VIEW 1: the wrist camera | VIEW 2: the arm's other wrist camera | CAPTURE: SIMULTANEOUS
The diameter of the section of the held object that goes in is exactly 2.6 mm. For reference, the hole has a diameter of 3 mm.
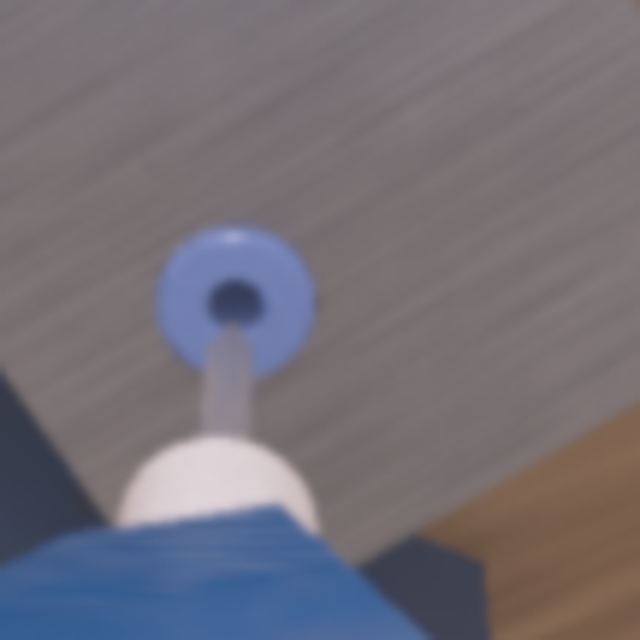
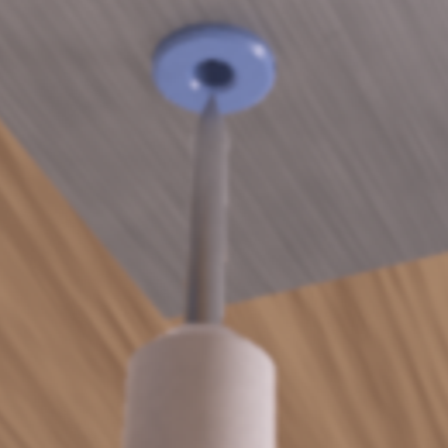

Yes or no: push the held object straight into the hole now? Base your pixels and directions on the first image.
Yes. It's lined up and straight, so push it straight in.
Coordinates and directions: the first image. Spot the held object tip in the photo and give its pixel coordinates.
(233, 323)
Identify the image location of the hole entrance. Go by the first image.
(235, 309)
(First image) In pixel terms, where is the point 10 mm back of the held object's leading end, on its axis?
(227, 405)
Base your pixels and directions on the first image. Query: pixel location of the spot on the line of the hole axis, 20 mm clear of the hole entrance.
(220, 478)
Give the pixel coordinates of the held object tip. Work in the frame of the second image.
(211, 95)
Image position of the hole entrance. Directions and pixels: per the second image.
(212, 76)
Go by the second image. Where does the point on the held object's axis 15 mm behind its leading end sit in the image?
(205, 267)
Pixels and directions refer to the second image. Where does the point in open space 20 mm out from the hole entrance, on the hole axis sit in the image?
(204, 306)
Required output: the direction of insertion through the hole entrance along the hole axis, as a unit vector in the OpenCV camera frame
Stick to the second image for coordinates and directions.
[0.00, -0.81, 0.59]
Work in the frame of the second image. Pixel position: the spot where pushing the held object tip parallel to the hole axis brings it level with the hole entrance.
(212, 76)
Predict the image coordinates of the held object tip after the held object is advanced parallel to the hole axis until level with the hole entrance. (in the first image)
(234, 309)
